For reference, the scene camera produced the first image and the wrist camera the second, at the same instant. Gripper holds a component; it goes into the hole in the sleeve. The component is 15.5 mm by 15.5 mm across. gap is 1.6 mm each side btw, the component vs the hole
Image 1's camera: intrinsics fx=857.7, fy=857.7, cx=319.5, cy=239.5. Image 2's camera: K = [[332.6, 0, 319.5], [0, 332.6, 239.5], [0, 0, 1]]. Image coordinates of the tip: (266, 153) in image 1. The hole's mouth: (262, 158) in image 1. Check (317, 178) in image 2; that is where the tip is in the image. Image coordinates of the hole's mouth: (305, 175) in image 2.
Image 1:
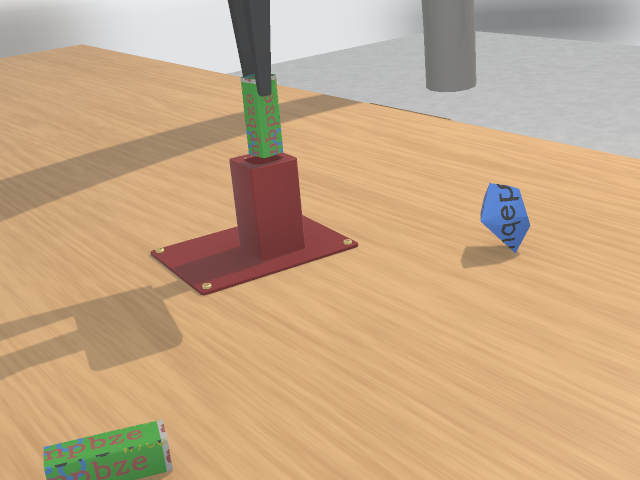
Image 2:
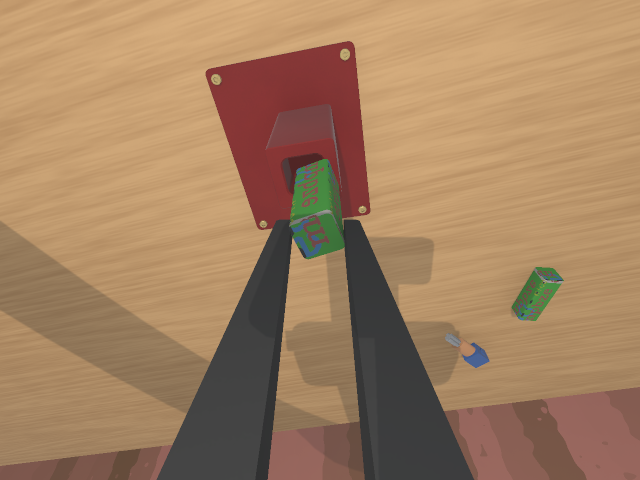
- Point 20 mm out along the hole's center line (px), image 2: (303, 196)
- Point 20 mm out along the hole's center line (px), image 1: (259, 125)
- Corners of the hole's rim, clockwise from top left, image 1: (241, 158), (268, 152), (284, 158), (256, 165)
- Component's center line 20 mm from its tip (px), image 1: (262, 119)
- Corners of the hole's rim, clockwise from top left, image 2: (280, 160), (321, 153), (328, 190), (289, 196)
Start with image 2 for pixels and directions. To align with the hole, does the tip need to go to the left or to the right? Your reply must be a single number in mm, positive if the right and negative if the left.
-6
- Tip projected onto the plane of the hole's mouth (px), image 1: (266, 160)
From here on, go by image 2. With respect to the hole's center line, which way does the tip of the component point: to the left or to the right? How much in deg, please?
0°
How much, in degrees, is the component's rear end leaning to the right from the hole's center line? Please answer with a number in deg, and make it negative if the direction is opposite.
0
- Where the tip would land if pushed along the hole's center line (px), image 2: (317, 174)
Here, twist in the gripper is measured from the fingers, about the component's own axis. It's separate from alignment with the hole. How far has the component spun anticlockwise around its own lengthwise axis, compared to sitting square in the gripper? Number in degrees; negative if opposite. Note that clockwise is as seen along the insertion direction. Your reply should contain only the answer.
22
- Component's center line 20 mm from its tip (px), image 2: (317, 200)
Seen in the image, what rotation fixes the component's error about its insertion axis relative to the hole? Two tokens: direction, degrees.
clockwise 12
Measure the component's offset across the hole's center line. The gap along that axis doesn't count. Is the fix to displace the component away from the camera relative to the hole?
Yes
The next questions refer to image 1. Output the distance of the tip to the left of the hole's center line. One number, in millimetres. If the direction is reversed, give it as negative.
-2
